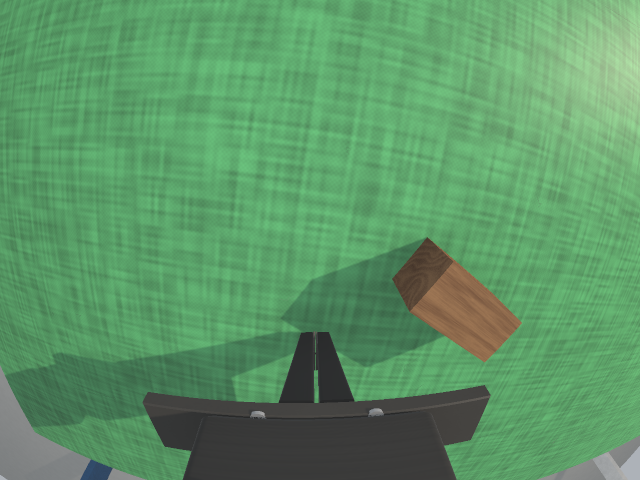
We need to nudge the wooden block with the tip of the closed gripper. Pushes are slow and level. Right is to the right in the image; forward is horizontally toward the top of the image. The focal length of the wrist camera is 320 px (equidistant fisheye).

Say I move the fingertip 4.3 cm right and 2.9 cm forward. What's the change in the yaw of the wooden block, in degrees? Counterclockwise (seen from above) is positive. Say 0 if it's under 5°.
-31

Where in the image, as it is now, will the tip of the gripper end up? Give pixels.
(418, 280)

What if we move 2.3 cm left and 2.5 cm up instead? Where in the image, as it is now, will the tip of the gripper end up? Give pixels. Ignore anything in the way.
(254, 378)

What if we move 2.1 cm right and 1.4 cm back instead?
(359, 362)

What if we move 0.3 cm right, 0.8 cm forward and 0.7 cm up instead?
(322, 333)

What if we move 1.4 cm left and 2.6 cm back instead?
(286, 382)

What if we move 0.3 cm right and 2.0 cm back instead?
(322, 373)
